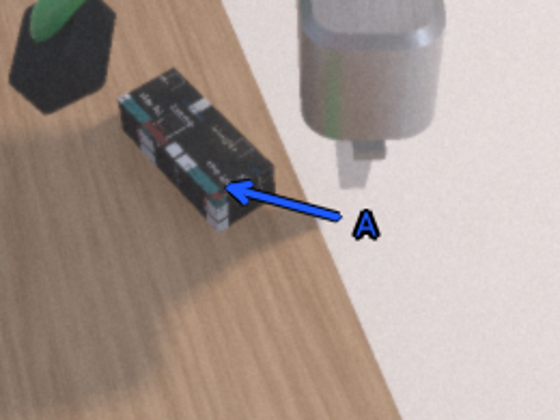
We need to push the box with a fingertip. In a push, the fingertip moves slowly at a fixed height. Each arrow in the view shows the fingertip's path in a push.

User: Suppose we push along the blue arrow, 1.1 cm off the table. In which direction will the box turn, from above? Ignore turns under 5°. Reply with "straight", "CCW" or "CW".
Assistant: CW
